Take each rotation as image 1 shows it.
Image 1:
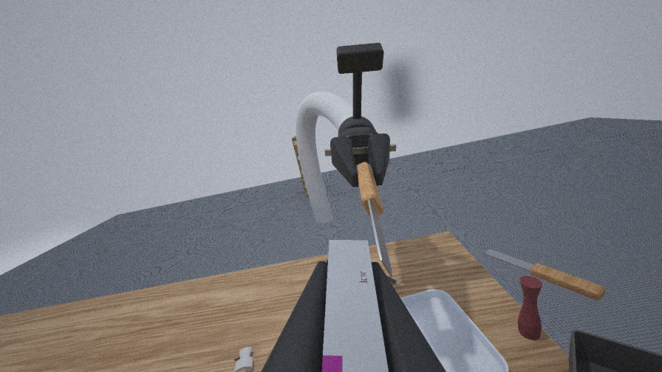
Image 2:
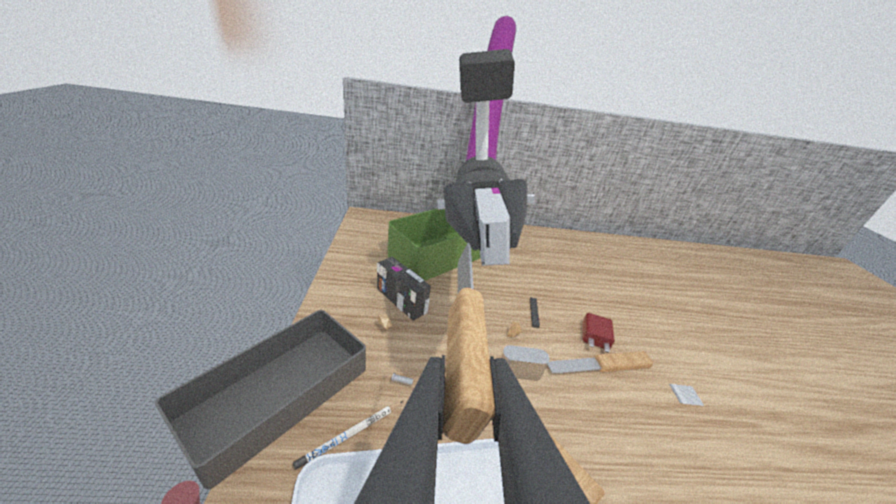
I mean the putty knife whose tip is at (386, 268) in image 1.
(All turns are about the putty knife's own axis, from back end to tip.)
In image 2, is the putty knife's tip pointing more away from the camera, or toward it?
Away
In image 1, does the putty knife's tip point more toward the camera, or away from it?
Toward
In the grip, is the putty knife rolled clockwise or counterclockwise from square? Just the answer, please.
Counterclockwise
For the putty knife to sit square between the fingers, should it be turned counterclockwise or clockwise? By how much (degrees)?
24.5 degrees clockwise
